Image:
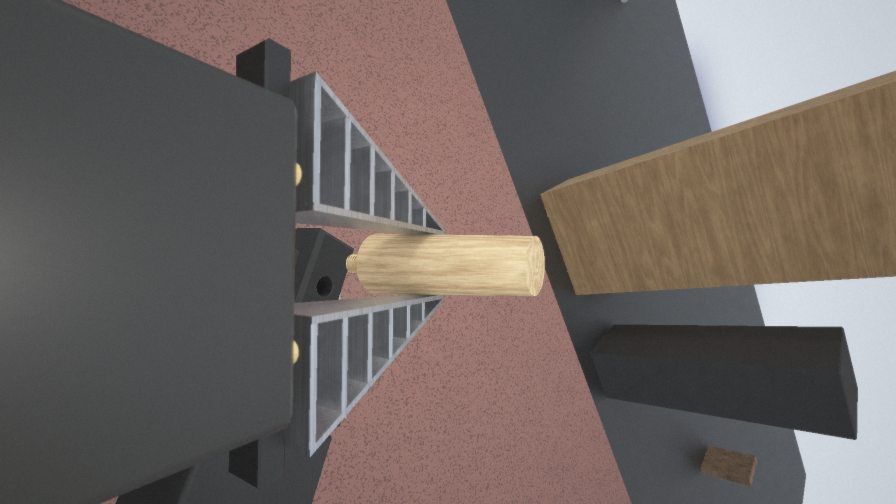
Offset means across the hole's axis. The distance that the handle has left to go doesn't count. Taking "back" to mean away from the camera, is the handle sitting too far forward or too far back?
too far forward
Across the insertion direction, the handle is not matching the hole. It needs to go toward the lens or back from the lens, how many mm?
Back from the lens, 3 mm.
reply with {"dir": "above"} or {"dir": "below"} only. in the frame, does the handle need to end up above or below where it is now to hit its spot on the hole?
{"dir": "below"}
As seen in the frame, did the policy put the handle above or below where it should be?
Above
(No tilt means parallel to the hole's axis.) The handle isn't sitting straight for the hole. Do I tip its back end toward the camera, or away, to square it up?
Away
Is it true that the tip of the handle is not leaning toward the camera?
Yes
